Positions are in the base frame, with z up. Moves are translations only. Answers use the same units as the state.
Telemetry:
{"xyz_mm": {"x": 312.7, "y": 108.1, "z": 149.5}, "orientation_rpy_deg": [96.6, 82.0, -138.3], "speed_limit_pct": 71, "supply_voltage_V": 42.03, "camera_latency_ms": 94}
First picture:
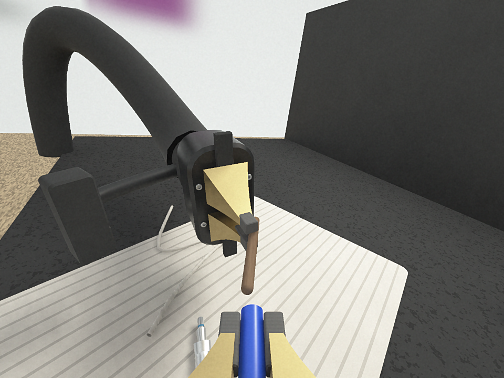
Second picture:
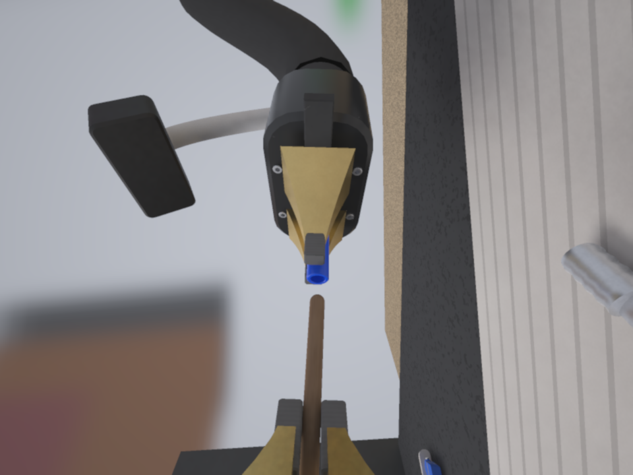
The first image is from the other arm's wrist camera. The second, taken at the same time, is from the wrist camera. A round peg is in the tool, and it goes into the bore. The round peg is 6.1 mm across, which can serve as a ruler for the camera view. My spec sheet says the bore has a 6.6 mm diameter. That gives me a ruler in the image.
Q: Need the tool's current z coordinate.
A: 149.5
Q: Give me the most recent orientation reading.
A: [96.6, 82.0, -138.3]
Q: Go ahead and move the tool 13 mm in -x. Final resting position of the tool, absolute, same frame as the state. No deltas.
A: {"x": 299.7, "y": 108.1, "z": 149.5}
